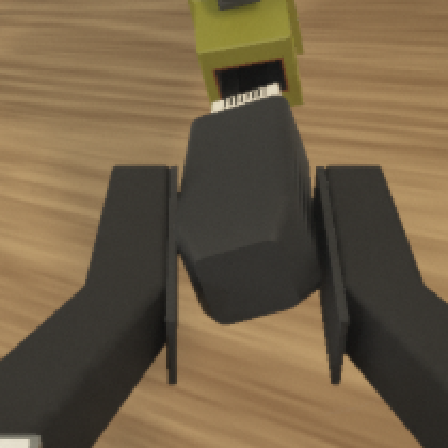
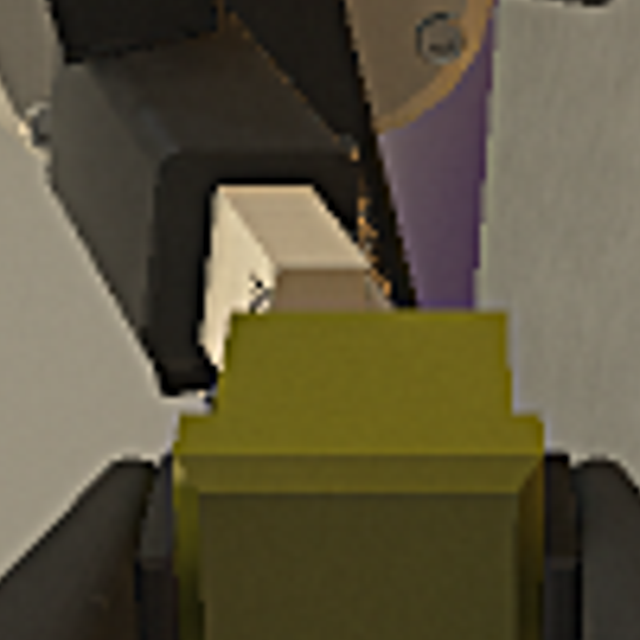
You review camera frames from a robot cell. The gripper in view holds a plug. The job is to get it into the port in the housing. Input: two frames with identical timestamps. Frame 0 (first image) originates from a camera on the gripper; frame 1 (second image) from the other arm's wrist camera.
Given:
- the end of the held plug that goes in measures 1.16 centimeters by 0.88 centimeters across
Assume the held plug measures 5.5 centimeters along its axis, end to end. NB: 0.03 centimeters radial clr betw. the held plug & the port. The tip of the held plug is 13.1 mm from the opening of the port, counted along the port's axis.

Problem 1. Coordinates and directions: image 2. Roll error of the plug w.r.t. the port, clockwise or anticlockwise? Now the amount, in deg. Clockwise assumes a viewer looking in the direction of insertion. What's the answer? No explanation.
7.5° anticlockwise

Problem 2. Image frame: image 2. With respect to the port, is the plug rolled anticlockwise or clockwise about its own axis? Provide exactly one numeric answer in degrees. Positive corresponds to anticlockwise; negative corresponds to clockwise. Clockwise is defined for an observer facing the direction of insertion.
7.5

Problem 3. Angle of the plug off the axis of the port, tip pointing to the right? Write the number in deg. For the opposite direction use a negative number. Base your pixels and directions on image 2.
18.3

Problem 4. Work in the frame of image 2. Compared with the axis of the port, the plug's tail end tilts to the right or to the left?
Left

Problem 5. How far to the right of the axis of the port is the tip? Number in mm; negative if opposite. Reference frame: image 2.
-4.0

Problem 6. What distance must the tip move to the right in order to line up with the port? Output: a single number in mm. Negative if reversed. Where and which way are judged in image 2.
4.0
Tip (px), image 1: (251, 109)
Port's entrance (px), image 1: (251, 80)
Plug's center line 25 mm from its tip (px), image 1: (249, 173)
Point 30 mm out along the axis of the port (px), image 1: (261, 196)
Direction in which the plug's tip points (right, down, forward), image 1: [0.06, -0.36, 0.93]
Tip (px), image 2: (313, 349)
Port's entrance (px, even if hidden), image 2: (370, 438)
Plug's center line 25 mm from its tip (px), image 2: (218, 211)
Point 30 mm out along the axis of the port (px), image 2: (380, 250)
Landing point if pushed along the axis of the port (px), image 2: (304, 437)
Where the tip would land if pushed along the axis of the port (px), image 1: (247, 63)
